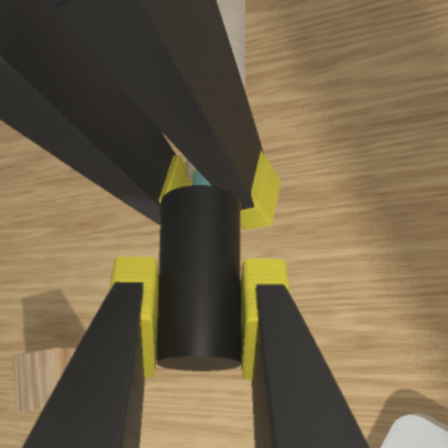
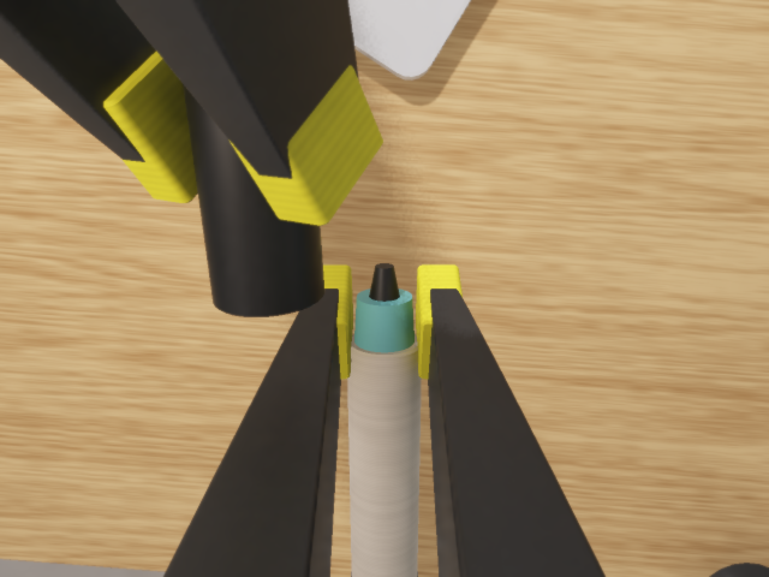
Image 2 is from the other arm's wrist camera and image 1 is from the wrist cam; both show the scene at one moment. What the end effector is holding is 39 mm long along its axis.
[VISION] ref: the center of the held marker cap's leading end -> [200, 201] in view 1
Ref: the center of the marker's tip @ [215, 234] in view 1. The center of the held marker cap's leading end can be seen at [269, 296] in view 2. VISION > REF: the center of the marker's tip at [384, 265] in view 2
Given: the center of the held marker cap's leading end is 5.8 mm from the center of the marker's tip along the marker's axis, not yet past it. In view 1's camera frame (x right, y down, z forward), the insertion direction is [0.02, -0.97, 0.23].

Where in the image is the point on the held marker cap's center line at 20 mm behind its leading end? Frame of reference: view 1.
[199, 281]

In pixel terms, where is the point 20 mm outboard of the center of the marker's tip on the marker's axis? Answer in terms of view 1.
[214, 298]

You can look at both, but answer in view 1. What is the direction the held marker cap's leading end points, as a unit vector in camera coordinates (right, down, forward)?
[0.01, -0.96, 0.28]

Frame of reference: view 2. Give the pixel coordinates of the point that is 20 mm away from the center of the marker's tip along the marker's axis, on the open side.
[384, 179]

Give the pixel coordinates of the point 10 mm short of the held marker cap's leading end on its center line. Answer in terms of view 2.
[263, 240]

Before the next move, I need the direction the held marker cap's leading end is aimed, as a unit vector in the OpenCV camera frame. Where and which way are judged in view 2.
[0.03, 0.93, 0.36]

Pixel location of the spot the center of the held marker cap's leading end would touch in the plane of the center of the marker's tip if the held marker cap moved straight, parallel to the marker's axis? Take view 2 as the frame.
[271, 327]

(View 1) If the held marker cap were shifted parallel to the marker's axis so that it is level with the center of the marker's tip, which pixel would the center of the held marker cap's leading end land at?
[200, 179]

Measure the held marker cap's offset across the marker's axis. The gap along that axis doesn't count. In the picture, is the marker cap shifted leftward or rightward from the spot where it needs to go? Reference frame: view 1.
It's shifted leftward.

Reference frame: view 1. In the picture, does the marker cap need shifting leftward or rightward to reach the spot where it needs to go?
It needs shifting rightward.

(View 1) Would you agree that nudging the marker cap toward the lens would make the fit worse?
Yes

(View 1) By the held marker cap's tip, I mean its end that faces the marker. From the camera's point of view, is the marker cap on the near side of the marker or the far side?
The near side.

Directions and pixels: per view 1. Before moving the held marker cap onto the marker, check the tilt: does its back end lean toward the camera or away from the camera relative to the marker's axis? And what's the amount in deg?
3° toward

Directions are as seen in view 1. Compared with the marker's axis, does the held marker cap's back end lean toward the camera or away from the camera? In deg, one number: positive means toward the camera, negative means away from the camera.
3
